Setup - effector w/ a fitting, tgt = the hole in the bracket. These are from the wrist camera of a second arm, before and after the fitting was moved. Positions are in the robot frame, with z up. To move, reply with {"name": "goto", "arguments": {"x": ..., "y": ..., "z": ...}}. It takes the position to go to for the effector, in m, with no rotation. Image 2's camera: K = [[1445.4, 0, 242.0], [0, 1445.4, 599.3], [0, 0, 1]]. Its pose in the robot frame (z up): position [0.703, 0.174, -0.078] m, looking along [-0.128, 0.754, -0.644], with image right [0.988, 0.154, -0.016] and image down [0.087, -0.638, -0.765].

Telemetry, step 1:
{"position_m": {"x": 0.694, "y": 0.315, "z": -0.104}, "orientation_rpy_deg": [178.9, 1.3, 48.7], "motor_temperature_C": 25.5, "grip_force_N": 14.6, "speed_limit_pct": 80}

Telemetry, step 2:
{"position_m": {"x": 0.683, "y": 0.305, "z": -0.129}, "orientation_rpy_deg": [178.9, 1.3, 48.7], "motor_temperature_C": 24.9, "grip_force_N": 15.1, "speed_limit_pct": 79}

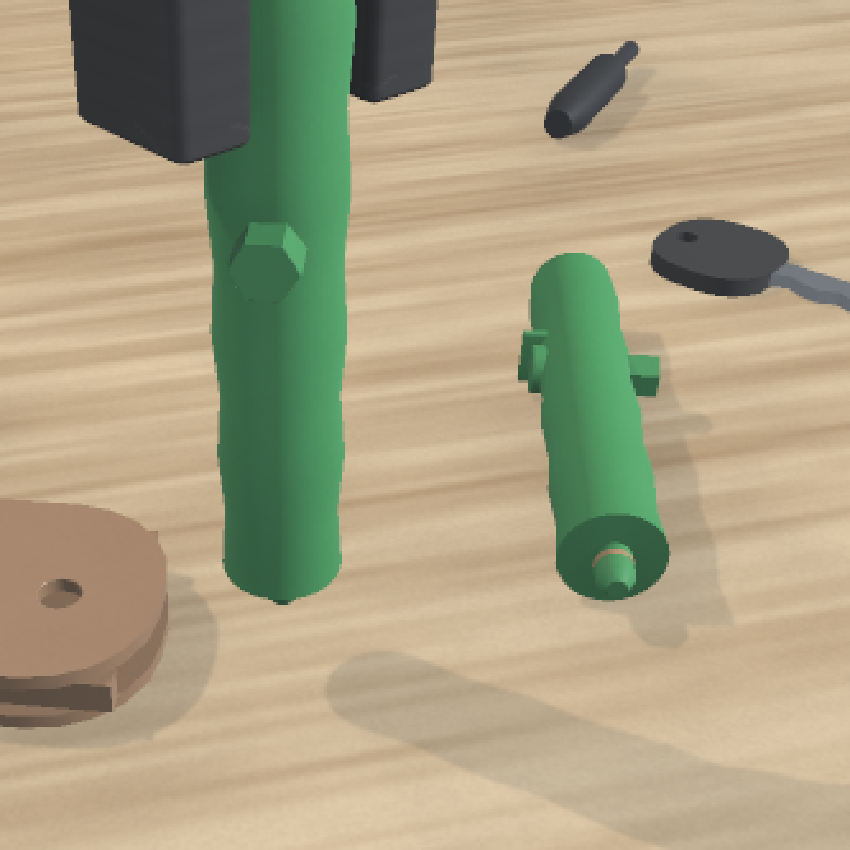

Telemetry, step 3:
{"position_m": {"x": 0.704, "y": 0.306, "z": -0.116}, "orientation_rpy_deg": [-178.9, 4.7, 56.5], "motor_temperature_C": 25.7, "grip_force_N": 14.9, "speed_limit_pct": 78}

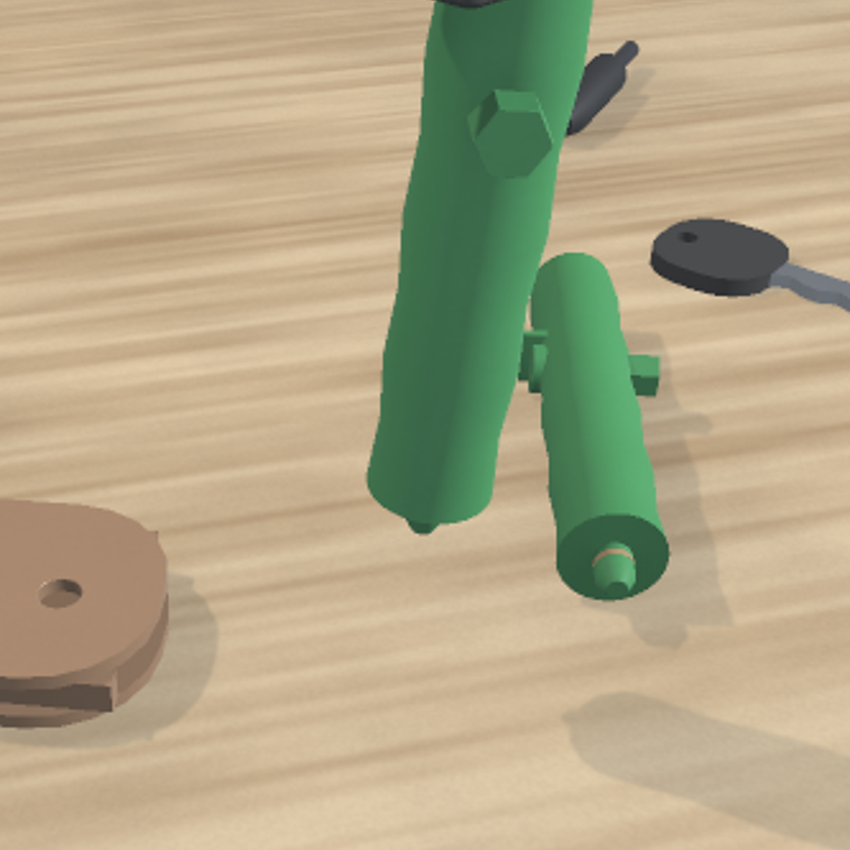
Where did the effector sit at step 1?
{"x": 0.694, "y": 0.315, "z": -0.104}
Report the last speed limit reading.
78%
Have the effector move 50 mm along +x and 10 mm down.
{"name": "goto", "arguments": {"x": 0.754, "y": 0.306, "z": -0.126}}
